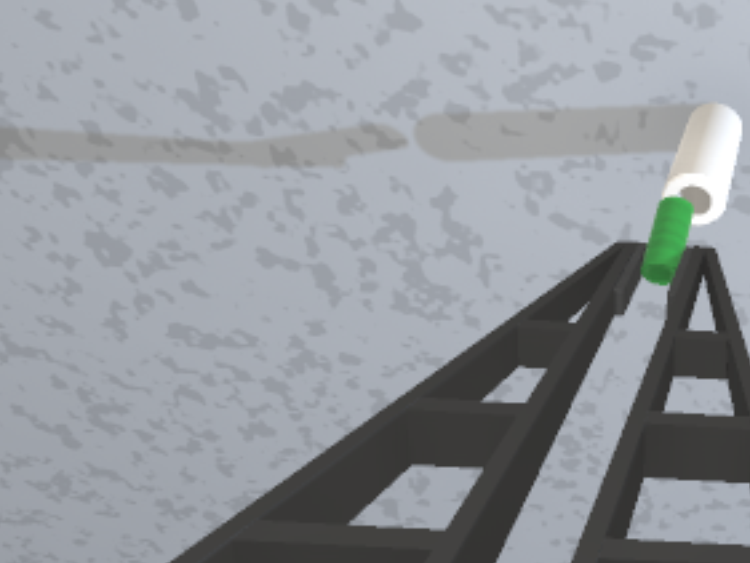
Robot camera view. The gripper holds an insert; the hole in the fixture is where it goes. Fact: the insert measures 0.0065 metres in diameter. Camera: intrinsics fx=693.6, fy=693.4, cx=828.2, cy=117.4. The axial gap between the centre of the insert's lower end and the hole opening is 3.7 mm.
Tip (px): (675, 208)
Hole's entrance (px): (693, 200)
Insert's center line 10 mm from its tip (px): (665, 252)
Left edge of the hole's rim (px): (676, 195)
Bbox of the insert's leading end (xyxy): [658, 196, 693, 219]
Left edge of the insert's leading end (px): (658, 204)
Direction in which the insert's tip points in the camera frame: [0.03, -0.67, 0.74]
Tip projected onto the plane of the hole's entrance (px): (679, 196)
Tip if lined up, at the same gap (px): (690, 212)
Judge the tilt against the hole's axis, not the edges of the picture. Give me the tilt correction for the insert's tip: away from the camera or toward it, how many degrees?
Away from the camera, 13°
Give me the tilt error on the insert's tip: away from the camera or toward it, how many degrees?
Toward the camera, 13°
